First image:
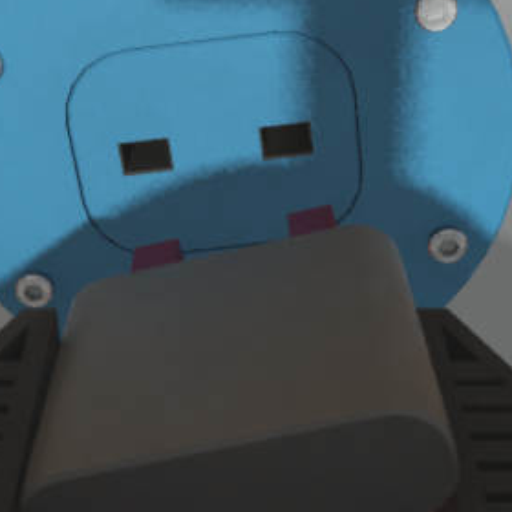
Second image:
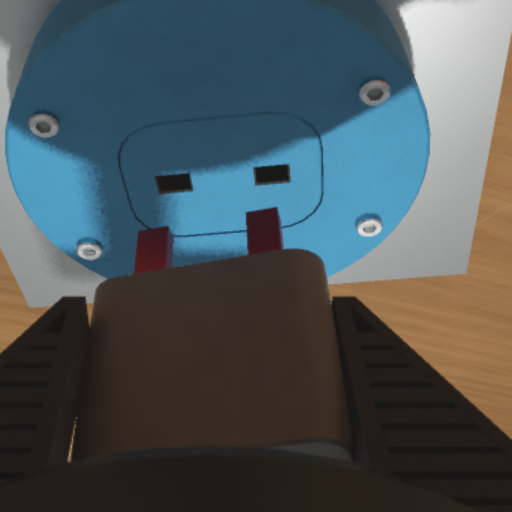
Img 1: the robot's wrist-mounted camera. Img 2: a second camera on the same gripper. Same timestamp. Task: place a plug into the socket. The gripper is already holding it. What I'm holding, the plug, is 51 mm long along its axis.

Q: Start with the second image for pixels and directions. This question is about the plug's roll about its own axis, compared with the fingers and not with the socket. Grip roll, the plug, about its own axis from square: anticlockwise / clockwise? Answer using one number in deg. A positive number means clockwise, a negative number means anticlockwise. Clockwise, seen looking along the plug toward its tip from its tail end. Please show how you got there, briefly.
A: Across its tip, its midline runs from (141, 235) to (278, 211)
Square in the fingers, that would run from (138, 223) to (279, 223)
So it's rolled about 14° anticlockwise
=> -14

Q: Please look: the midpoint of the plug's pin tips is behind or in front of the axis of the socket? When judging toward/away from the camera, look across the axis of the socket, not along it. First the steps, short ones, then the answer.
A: The second image: tip at (209, 223), socket at (222, 179)
The first image: tip at (235, 236), socket at (215, 149)
Let g be the gap along the axis, d the offset away from the second image's camera, and s the offset to the right in the second image
s ≈ -3.0 mm
In the second image it looks 8.8 mm out along the axis: 0.68 g + 0.73 d + 0.01 s = 8.8
In the first image it looks 12.1 mm out along the axis: 0.42 g - 0.91 d + 0.06 s = 12.1
Solving: g = 18.4 mm, d = -5.0 mm
=> In front

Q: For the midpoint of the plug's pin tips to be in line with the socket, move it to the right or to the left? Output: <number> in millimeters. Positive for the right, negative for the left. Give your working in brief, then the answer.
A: Tip at (209, 223), socket at (222, 179)
Gap along the axis ≈ 18.4 mm
Pushed straight in, it lands at (209, 162)
Its miss has a component of 13.6 px to the left
Scale that way ≈ 4.52 px/mm
Offset = 13.6 / 4.52 = 3.0 mm
=> 3.0

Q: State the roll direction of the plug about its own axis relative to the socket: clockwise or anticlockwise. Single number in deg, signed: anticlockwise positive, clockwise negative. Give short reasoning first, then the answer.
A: Across its tip, its midline runs from (141, 235) to (278, 211)
Matched to the socket, that would run from (139, 229) to (280, 217)
So it's rolled about 7° anticlockwise
=> 7
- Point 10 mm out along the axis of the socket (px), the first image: (214, 177)
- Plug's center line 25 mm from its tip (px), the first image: (235, 341)
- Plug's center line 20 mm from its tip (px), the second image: (209, 305)
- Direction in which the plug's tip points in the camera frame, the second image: [0.00, -0.67, 0.74]
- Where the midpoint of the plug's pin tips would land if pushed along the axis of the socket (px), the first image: (235, 178)
